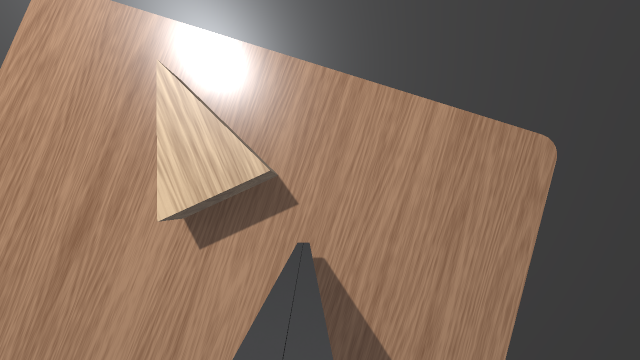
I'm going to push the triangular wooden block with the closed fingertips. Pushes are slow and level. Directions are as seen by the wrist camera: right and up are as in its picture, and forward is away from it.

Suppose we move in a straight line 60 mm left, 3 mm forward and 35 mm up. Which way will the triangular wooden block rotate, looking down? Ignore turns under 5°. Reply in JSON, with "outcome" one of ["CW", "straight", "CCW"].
{"outcome": "CW"}
